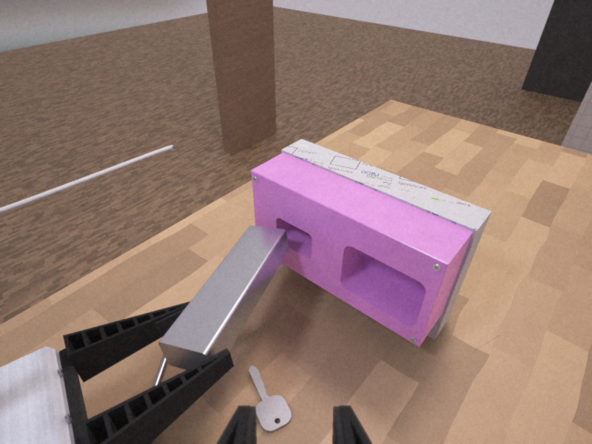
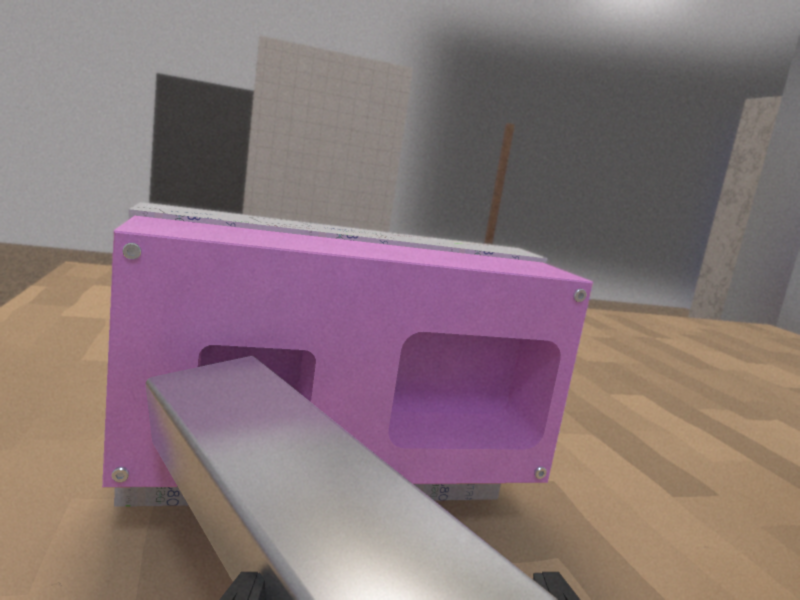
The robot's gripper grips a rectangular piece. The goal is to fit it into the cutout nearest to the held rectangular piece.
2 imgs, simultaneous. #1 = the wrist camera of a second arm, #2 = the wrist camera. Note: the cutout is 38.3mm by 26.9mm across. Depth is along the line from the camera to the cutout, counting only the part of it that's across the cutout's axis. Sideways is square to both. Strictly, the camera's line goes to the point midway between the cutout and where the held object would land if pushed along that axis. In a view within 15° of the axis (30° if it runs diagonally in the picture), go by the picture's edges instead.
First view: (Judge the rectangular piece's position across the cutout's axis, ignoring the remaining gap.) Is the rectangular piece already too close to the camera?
No
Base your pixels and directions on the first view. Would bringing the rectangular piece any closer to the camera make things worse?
No
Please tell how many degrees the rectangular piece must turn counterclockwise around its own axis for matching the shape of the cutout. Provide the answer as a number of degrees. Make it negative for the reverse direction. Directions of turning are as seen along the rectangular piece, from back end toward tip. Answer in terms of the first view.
-9
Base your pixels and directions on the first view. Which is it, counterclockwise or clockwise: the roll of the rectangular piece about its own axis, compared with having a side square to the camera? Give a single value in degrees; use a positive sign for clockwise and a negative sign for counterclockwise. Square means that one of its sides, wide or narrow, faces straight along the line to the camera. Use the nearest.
-36
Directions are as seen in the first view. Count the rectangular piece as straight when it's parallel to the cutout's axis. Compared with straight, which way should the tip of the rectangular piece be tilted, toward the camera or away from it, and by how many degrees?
Toward the camera, 14°
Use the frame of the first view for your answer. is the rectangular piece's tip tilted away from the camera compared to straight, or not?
yes
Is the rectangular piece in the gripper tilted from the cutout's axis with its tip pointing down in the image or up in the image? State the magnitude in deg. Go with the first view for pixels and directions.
14 degrees up
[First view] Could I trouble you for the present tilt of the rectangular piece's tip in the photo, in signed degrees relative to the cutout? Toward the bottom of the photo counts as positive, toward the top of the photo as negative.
-14°
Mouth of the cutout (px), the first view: (293, 238)
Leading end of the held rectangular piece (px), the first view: (269, 238)
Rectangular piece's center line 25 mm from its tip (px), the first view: (256, 256)
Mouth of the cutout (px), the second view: (256, 385)
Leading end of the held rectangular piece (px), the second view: (206, 399)
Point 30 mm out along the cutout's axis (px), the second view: (259, 425)
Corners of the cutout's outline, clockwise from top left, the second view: (199, 344), (317, 350), (308, 423), (193, 420)
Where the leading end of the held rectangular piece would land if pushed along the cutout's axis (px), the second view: (208, 383)
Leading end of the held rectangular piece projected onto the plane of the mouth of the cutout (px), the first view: (279, 230)
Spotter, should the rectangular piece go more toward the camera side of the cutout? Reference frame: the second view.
No
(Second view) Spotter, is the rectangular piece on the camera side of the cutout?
Yes
